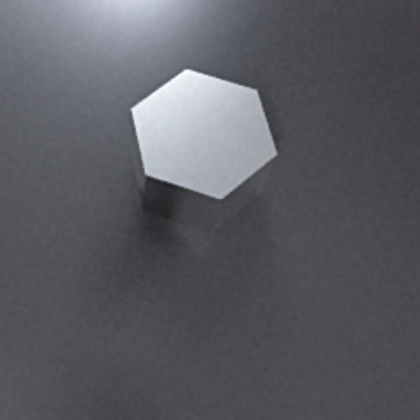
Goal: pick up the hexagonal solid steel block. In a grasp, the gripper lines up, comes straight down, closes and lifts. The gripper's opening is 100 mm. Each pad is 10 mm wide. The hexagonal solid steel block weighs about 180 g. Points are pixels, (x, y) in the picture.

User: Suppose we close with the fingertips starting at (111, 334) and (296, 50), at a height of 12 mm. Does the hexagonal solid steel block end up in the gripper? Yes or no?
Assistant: Yes
